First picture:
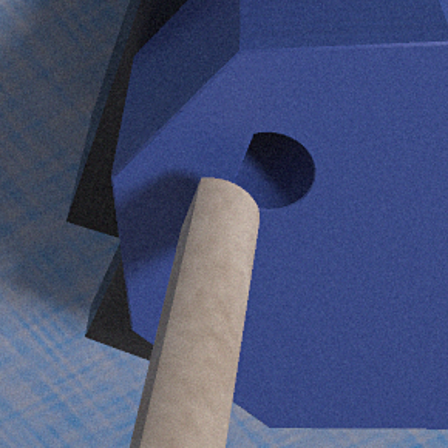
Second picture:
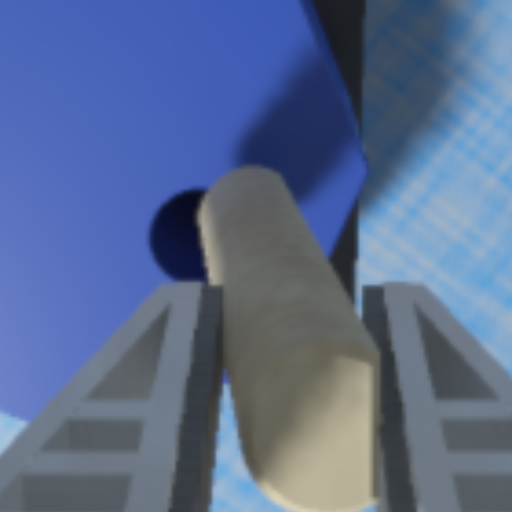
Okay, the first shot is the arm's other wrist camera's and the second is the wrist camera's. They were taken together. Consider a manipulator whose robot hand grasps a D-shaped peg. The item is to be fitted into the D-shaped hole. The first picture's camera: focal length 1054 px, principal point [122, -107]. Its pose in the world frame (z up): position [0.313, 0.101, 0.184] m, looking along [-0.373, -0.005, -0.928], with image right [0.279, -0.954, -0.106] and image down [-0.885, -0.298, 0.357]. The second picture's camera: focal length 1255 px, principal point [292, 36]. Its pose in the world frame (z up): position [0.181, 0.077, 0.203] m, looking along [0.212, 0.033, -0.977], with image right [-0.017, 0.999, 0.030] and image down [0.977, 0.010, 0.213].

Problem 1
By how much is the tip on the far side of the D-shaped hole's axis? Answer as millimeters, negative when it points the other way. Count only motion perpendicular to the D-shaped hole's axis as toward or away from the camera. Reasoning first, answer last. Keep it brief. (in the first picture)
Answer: The first picture: tip at [216, 207], D-shaped hole at [267, 172]
The second picture: tip at [250, 215], D-shaped hole at [202, 238]
Let g be the gap along the axis, d the offset away from the first picture's camera, and s the offset to the right in the first picture
s ≈ -6.6 mm
In the first picture it looks 4.4 mm out along the axis: 0.58 g + 0.81 d + 0.03 s = 4.4
In the second picture it looks -2.9 mm out along the axis: 0.37 g - 0.85 d + 0.38 s = -2.9
Solving: g = 4.5 mm, d = 2.4 mm
So: +2.4
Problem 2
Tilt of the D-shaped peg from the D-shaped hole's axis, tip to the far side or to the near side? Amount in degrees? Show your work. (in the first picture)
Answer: Tip at [216, 207]
30 mm back along its center line: [174, 413]
If it were straight, that would be at [209, 394]
The difference has a component of 23.9 px to the far side
At about 7.41 px/mm, that's 23.9 / 7.41 = 3.2 mm
Its tail end leans asin(3.2 / 30) = 6° that way, so its tip points to the near side
So: 6 degrees to the near side
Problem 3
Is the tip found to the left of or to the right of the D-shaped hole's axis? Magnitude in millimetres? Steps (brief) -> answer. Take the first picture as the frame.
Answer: Tip at [216, 207], D-shaped hole at [267, 172]
Gap along the axis ≈ 4.6 mm
Pushed straight in, it lands at [216, 185]
Its miss has a component of 50.9 px left
Scale that way ≈ 7.68 px/mm
Offset = 50.9 / 7.68 = 6.6 mm
So: 6.6 mm left
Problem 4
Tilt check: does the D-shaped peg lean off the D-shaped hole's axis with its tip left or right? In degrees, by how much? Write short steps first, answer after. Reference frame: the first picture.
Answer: Tip at [216, 207]
30 mm back along its center line: [174, 413]
If it were straight, that would be at [209, 394]
The difference has a component of 35.6 px left
At about 9.79 px/mm, that's 35.6 / 9.79 = 3.6 mm
Its tail end leans asin(3.6 / 30) = 7° that way, so its tip points right
So: 7 degrees right
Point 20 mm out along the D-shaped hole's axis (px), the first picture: [271, 278]
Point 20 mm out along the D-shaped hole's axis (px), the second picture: [194, 312]
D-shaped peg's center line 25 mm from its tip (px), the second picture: [272, 275]
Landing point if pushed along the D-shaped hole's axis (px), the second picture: [250, 201]
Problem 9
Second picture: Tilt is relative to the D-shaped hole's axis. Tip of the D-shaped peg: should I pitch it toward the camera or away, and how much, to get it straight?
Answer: Toward, 8°
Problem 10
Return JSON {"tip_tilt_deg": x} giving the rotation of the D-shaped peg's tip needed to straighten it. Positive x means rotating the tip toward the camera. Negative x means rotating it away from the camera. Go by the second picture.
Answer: {"tip_tilt_deg": 8}
